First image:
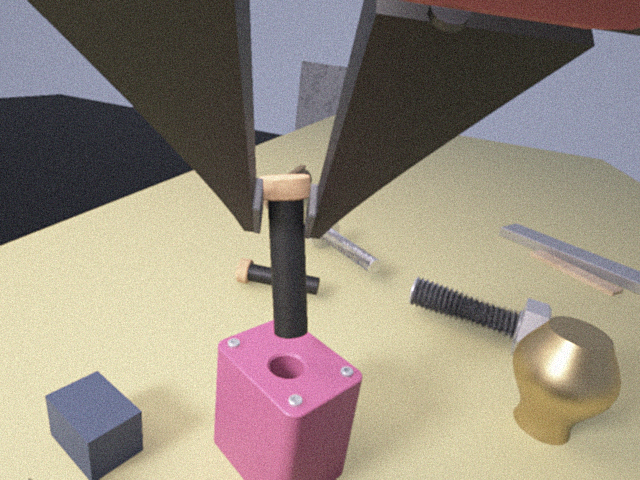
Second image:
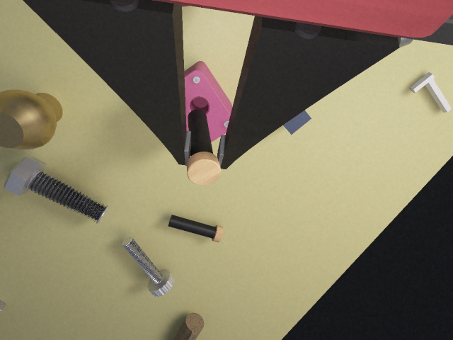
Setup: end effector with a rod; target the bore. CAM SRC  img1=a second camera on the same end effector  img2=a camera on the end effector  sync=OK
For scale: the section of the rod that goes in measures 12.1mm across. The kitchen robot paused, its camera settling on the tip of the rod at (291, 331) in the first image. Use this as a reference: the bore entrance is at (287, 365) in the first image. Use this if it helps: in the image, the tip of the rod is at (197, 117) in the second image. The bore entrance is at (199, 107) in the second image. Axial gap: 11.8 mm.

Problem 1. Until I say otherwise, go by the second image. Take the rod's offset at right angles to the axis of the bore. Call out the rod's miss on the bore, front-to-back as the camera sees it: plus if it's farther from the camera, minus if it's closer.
+3.7 mm

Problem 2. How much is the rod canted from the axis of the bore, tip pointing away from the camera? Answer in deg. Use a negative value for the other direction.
-10

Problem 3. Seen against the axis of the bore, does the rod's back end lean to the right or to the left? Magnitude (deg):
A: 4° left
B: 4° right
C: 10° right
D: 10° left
C

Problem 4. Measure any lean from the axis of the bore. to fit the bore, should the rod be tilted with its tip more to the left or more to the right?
right
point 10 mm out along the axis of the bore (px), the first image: (290, 342)
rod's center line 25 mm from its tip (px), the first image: (288, 263)
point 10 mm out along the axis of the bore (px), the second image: (198, 111)
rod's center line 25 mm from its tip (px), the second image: (200, 139)
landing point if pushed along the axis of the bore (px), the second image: (198, 112)
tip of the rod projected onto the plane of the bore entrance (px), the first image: (287, 358)
